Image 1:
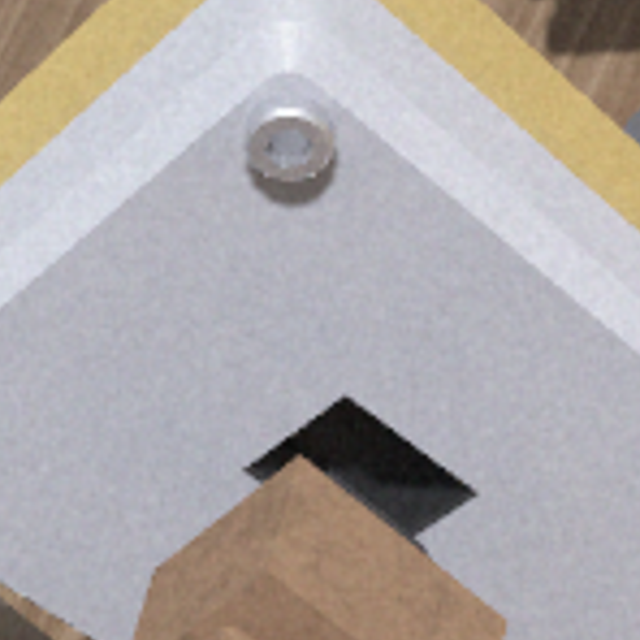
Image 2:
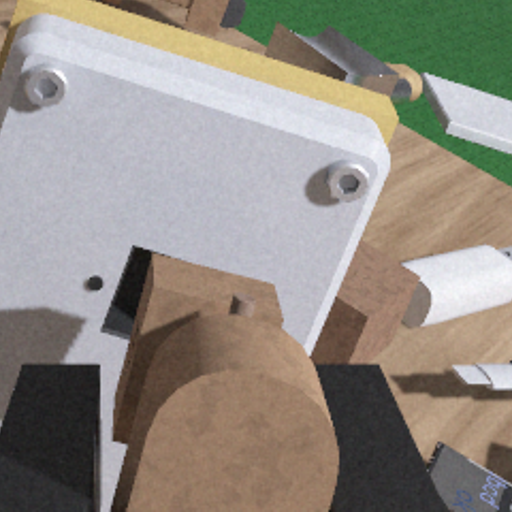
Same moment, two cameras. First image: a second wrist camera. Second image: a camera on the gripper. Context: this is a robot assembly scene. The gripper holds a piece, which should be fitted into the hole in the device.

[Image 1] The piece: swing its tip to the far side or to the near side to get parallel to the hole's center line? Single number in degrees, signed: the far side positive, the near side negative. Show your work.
If it were straight, the piece would be seen about 47° from end-on
It's seen about 43° from end-on
Its back end leans 47 - 43 = 4° to the near side, so its tip points to the far side
Answer: -4

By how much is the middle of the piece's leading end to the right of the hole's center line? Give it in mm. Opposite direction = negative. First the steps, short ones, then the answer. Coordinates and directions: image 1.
Tip at [345, 529], hole at [361, 482]
Gap along the axis ≈ 9.8 mm
Pushed straight in, it lands at [345, 421]
Its miss has a component of 15.3 px left
Scale that way ≈ 14.6 px/mm
Offset = 15.3 / 14.6 = 1.0 mm
Answer: -1.0

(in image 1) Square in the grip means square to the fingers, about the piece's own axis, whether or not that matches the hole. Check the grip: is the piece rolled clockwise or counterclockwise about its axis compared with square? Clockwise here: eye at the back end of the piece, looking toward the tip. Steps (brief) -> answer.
Across its tip, its midline runs from [299, 492] to [391, 565]
Square in the fingers, that would run from [290, 501] to [400, 556]
So it's rolled about 15° clockwise
Answer: clockwise

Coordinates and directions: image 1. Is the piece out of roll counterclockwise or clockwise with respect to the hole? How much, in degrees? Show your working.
Across its tip, its midline runs from [299, 492] to [391, 565]
Matched to the hole, that would run from [302, 490] to [388, 567]
So it's rolled about 4° counterclockwise
Answer: 4° counterclockwise

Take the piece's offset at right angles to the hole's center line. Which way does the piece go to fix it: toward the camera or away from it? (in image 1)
Away from the camera, 5.8 mm.

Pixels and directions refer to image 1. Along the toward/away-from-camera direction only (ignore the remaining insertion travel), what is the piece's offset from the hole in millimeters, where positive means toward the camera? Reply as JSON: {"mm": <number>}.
{"mm": 5.8}

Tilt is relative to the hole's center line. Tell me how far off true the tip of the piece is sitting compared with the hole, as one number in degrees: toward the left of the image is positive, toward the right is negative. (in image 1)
-10°

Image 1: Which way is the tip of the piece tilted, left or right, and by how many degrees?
Right, 10 degrees

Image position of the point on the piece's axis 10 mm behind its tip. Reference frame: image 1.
[319, 636]

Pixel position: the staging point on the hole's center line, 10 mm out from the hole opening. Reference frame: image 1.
[361, 590]

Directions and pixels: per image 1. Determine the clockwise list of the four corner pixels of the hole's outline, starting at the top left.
[251, 470], [345, 401], [470, 493], [375, 557]

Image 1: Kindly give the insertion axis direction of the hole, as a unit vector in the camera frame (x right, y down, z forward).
[0.02, -0.83, 0.55]

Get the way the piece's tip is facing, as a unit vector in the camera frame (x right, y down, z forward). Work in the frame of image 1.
[0.19, -0.78, 0.60]

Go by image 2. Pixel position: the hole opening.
[152, 299]

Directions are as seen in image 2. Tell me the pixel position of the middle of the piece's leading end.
[192, 319]

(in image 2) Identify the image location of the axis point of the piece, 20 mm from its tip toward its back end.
[198, 395]

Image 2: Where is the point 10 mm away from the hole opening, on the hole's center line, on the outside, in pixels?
[153, 345]

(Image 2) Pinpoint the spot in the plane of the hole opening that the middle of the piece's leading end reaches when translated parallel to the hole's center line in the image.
[189, 275]
